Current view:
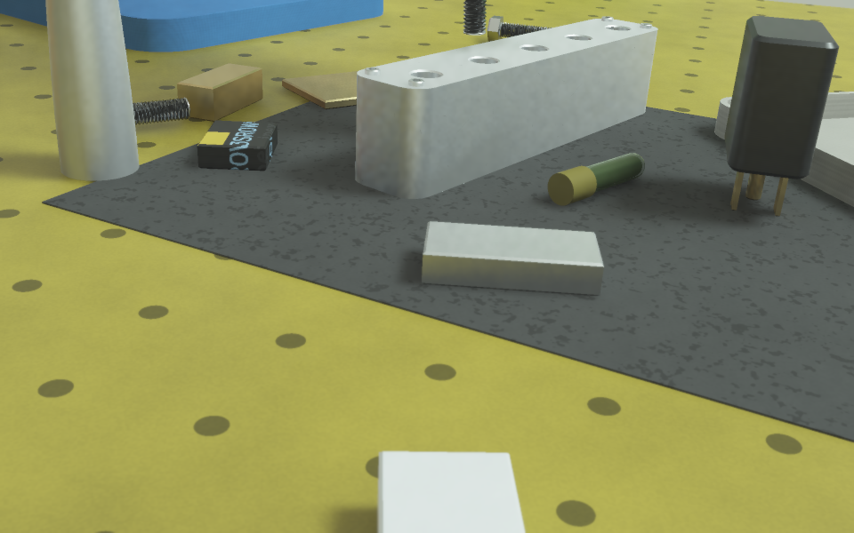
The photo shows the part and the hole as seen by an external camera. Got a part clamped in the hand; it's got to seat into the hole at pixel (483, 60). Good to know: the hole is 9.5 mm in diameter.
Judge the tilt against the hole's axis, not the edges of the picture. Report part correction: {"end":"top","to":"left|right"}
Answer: {"end":"top","to":"right"}
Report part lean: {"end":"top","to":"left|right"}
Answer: {"end":"top","to":"left"}
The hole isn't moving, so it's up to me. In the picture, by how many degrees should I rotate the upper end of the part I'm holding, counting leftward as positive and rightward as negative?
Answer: -3°
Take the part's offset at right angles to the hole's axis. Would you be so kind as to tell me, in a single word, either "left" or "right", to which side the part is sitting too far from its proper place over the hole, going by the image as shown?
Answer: left
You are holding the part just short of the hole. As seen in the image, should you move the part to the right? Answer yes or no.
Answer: Yes
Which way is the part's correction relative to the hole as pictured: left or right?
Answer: Right
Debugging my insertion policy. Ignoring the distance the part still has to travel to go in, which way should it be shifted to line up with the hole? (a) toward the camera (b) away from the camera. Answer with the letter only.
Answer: a
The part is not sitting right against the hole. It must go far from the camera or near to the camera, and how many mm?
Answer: Near to the camera, by 15.7 mm.
